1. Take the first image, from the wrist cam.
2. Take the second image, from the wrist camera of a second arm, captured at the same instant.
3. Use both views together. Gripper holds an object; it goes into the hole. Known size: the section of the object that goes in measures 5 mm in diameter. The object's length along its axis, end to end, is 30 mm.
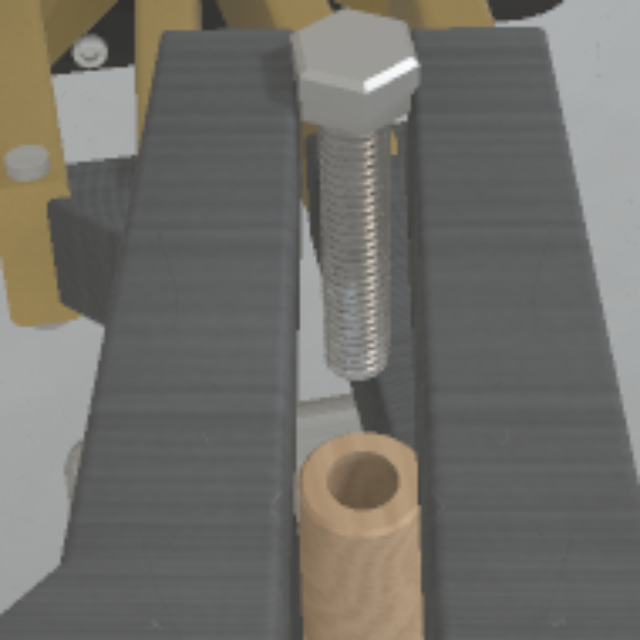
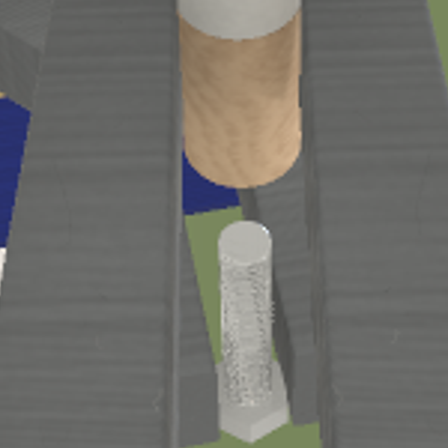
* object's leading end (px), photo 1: (356, 357)
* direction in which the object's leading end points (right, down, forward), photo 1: [0.01, 0.78, 0.63]
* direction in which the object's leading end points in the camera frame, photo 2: [-0.01, -0.68, -0.73]
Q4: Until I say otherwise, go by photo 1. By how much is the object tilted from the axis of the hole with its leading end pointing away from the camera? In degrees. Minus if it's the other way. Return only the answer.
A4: 0
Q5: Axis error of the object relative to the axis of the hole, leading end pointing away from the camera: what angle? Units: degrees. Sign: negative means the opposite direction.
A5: 0
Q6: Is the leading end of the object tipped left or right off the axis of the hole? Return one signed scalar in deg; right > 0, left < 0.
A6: 0
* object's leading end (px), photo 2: (244, 241)
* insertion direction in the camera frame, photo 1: [0.01, 0.78, 0.63]
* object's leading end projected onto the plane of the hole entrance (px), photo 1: (357, 453)
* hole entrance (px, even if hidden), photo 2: (242, 142)
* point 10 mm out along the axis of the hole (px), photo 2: (243, 209)
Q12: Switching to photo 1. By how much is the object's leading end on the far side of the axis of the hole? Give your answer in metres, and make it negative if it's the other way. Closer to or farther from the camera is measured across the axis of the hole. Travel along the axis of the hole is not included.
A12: +0.0026
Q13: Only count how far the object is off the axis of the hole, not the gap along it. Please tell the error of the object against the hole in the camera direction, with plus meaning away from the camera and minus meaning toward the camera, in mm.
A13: +2.6 mm
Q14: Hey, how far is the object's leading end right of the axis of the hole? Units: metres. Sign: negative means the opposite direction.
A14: -0.0004
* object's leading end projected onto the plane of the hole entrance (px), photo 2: (243, 167)
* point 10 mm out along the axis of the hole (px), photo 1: (362, 394)
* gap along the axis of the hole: 0.0112 m
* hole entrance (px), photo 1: (362, 480)
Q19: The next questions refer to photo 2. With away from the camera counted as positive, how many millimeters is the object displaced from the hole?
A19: -2.7 mm
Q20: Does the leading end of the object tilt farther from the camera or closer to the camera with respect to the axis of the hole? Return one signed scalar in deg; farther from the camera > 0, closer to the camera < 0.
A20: 0
